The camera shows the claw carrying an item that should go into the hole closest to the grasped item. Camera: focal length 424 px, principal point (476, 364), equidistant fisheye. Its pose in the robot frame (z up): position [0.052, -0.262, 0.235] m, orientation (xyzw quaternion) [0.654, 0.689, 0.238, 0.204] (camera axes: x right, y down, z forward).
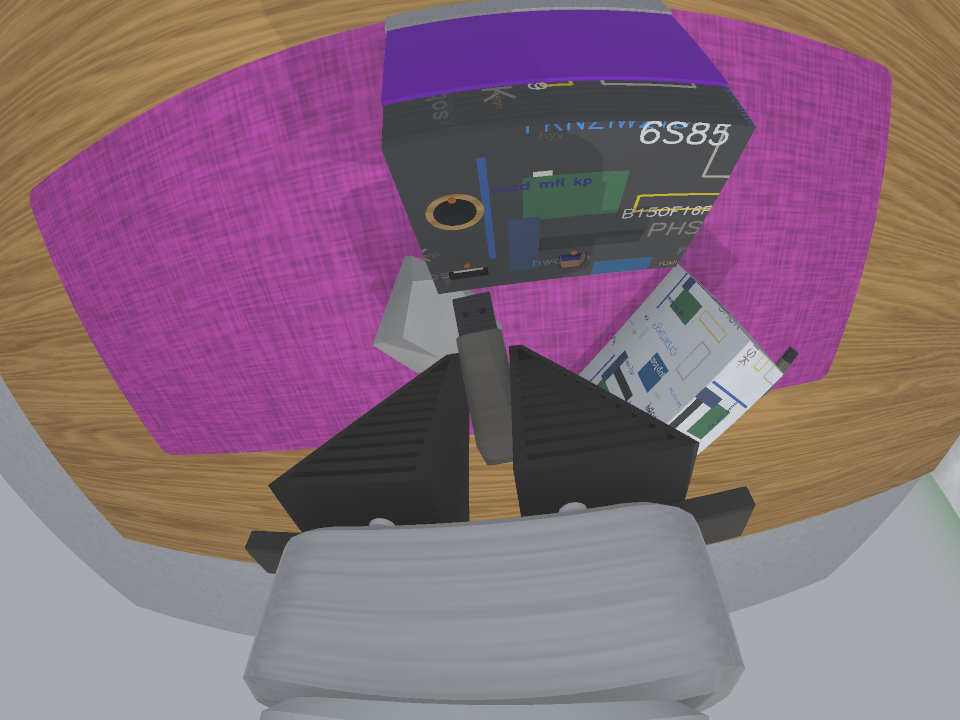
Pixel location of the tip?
(471, 296)
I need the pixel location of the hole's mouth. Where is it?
(468, 273)
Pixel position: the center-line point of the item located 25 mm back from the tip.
(486, 374)
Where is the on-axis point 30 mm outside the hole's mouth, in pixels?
(478, 361)
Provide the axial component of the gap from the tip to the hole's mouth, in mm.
8.5
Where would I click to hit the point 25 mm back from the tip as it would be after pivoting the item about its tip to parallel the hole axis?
(480, 372)
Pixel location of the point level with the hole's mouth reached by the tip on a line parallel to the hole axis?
(468, 273)
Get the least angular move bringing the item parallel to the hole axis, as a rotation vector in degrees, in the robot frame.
[5, -11, -2]
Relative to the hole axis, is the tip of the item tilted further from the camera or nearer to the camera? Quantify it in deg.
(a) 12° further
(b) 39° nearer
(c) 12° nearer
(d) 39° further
c
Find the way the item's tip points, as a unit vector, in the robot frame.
[-0.71, -0.21, -0.67]
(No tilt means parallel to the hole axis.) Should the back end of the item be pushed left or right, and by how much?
Left, 4°
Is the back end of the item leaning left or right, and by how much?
Right, 4°
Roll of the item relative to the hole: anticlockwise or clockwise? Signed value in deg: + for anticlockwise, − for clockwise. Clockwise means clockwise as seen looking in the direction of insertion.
+3
